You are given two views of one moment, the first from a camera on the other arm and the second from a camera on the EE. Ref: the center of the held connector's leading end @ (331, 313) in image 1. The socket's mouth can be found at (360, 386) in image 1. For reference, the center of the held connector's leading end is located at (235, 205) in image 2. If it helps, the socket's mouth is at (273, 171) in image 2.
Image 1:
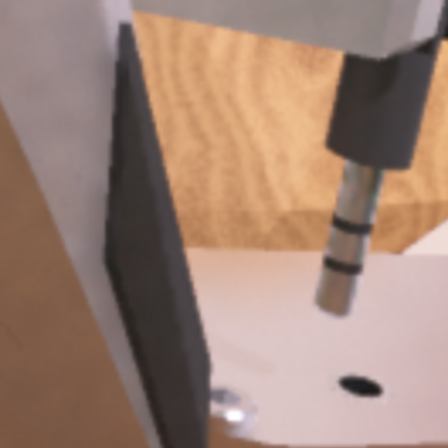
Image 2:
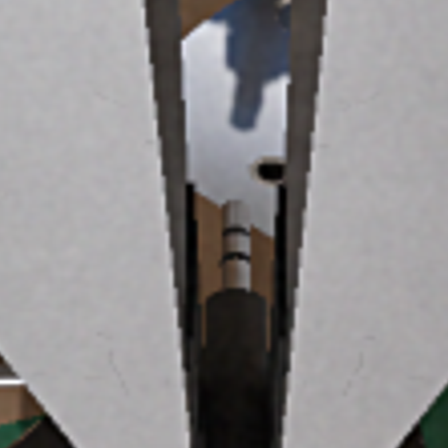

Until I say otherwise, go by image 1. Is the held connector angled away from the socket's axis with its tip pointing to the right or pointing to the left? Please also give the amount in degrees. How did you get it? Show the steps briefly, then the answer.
Tip at (331, 313)
20 mm back along its center line: (384, 83)
If it were straight, that would be at (381, 88)
The difference has a component of 1.9 px to the right
At about 12.42 px/mm, that's 1.9 / 12.42 = 0.2 mm
Its tail end leans asin(0.2 / 20) = 1° that way, so its tip points to the left
Answer: left, 1°

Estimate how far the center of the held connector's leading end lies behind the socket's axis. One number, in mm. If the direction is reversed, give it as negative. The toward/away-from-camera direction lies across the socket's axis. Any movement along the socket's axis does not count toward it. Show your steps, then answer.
Image 1: tip at (331, 313), socket at (360, 386)
Image 2: tip at (235, 205), socket at (273, 171)
Let g be the gap along the axis, d the offset away from image 1's camera, and s the offset to the right in image 1
s ≈ -3.9 mm
In image 1 it looks 5.5 mm out along the axis: 0.9 g + 0.43 d + 0.01 s = 5.5
In image 2 it looks -4.0 mm across the axis (right is positive): 0.94 d + 0.35 s = -4.0
Solving: g = 7.5 mm, d = -2.8 mm
Answer: -2.8

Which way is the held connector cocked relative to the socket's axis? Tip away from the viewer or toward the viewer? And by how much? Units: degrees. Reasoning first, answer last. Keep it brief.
Tip at (331, 313)
20 mm back along its center line: (384, 83)
If it were straight, that would be at (381, 88)
The difference has a component of 6.9 px away from the viewer
At about 3.77 px/mm, that's 6.9 / 3.77 = 1.8 mm
Its tail end leans asin(1.8 / 20) = 5° that way, so its tip points toward the viewer
Answer: toward, 5°
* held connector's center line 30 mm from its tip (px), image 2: (236, 429)
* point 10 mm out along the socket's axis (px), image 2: (266, 240)
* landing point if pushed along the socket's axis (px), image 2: (241, 154)
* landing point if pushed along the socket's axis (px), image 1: (314, 389)
